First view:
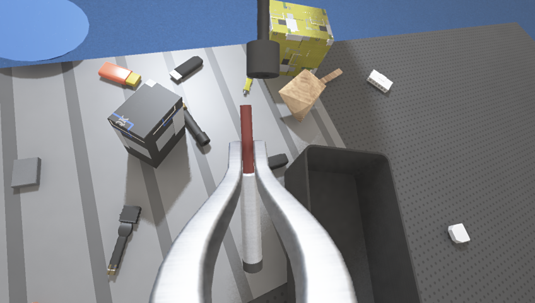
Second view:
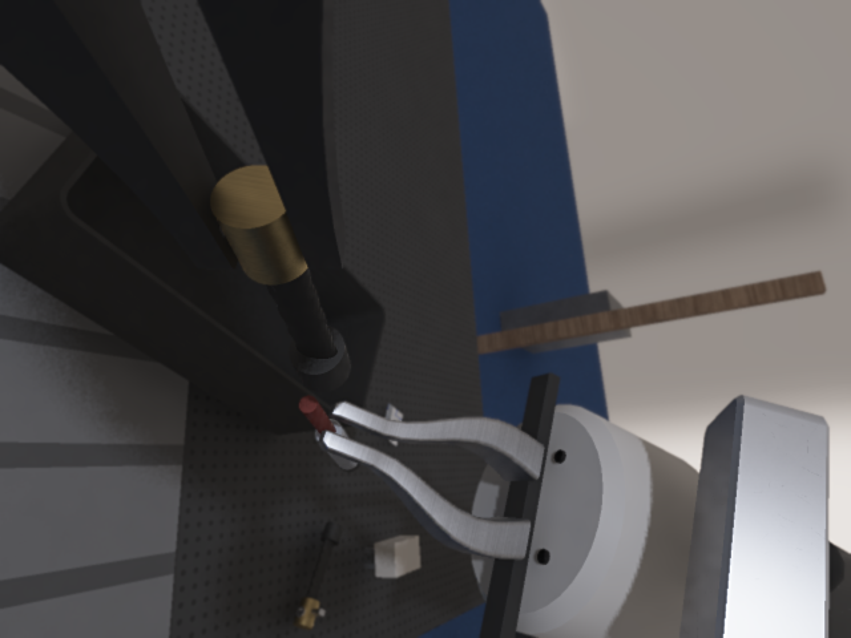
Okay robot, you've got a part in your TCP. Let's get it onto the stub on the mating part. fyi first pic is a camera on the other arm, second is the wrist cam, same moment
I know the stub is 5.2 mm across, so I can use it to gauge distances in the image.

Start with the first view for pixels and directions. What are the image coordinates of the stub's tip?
(245, 105)
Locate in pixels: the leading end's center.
(262, 76)
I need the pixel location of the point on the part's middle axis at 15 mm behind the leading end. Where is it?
(263, 38)
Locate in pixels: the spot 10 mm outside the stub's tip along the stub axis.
(244, 82)
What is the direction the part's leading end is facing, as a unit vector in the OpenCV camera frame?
[-0.01, 0.99, 0.11]
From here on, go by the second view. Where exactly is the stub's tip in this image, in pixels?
(308, 404)
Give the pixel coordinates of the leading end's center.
(325, 368)
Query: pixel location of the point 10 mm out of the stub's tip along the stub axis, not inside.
(299, 392)
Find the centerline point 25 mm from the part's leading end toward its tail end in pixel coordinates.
(307, 325)
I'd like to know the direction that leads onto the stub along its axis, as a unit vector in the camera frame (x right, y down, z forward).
[0.02, 0.47, 0.88]
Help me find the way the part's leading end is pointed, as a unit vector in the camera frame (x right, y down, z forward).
[-0.01, 0.50, 0.86]
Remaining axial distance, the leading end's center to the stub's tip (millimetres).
11.6 mm
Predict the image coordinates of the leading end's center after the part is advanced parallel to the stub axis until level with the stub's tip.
(333, 382)
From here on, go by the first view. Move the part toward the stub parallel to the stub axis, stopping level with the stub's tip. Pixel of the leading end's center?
(264, 103)
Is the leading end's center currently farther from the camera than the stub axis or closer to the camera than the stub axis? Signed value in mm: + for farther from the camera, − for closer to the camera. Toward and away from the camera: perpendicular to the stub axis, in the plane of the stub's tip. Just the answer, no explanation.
-4.4
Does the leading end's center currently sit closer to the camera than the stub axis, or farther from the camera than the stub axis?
closer
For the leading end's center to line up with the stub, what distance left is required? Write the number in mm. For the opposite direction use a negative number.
8.0
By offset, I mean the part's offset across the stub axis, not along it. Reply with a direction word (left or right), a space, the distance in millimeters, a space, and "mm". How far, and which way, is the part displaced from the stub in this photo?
right 8.0 mm
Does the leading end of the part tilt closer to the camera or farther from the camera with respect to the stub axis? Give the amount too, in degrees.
1° farther
